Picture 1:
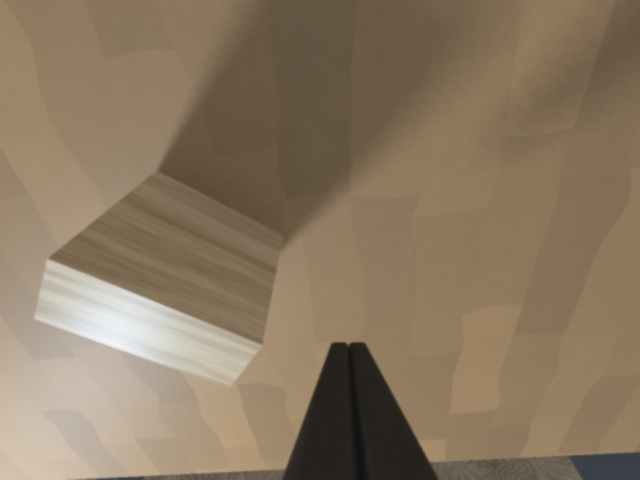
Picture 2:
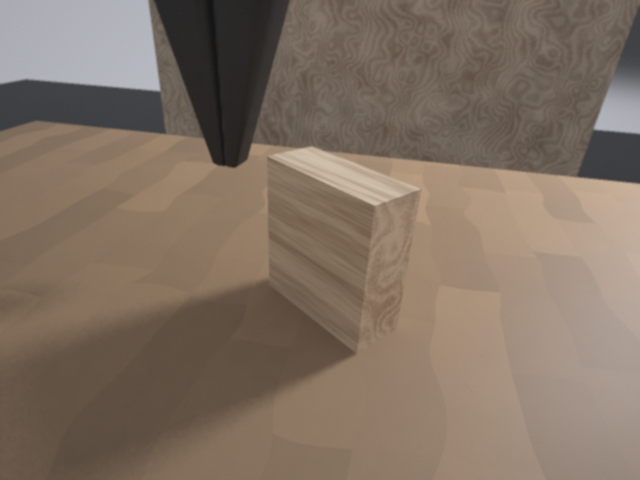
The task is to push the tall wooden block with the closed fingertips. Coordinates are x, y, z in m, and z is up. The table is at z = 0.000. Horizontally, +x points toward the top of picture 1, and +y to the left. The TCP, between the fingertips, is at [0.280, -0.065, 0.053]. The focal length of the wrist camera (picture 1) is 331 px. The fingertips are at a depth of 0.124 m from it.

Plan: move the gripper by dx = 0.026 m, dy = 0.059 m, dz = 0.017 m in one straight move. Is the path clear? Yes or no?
No
